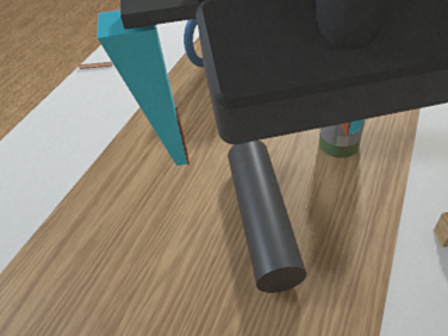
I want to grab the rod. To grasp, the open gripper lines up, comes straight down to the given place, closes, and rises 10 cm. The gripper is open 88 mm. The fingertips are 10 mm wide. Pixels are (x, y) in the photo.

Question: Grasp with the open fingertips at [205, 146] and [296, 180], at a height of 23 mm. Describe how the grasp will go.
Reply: It slips out of the fingers as they lift.
